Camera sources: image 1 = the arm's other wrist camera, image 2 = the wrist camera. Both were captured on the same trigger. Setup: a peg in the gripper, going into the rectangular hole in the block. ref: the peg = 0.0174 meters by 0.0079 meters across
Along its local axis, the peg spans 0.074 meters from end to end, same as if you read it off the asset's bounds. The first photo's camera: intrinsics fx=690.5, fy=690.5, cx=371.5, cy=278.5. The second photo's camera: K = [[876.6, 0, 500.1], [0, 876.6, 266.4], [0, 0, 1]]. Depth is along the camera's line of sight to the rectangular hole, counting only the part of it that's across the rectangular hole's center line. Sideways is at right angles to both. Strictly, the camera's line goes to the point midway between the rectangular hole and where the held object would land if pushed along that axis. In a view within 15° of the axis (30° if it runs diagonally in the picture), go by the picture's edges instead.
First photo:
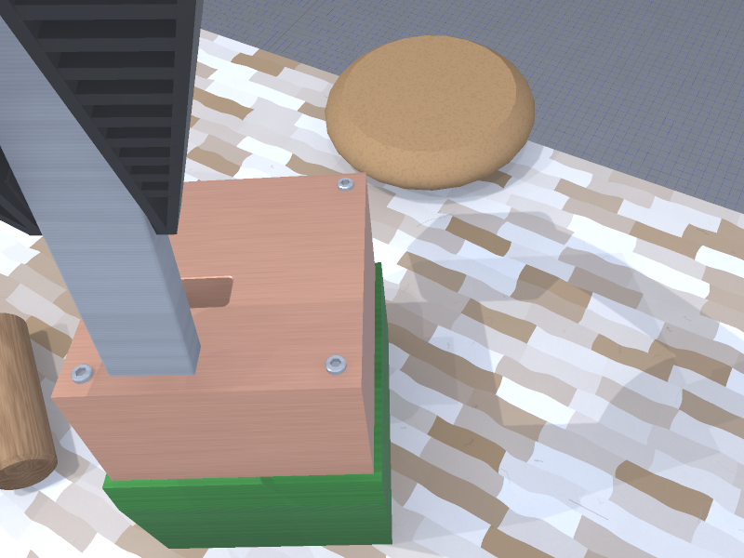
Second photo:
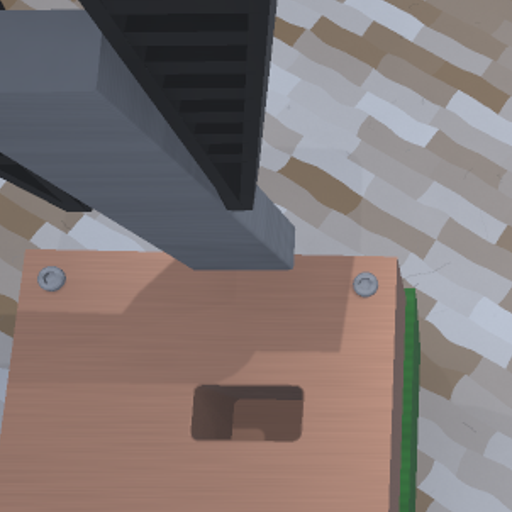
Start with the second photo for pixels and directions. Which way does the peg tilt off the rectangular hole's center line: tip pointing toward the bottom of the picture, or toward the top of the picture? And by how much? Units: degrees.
up, 1°

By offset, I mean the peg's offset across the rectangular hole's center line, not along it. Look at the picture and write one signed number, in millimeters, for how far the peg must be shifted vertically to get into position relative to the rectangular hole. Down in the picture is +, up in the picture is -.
+27 mm

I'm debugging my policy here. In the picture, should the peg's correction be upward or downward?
Downward

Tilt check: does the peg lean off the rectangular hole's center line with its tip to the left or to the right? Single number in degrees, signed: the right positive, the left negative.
4
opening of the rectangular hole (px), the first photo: (191, 292)
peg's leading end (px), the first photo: (155, 360)
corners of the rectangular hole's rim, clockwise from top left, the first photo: (157, 279), (233, 276), (227, 305), (148, 309)
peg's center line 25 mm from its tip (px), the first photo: (122, 273)
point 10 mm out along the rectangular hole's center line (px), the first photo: (180, 263)
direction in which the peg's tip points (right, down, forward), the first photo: [0.01, 0.69, 0.72]
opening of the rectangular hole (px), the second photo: (247, 412)
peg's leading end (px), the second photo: (244, 247)
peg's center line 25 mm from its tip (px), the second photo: (193, 207)
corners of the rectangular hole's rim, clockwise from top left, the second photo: (194, 384), (303, 386), (300, 440), (189, 439)
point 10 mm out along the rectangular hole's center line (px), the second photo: (233, 408)
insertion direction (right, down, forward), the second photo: [-0.06, 0.23, 0.97]
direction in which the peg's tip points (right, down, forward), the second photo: [0.00, 0.21, 0.98]
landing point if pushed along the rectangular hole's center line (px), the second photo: (256, 261)
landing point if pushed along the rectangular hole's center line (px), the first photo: (169, 387)
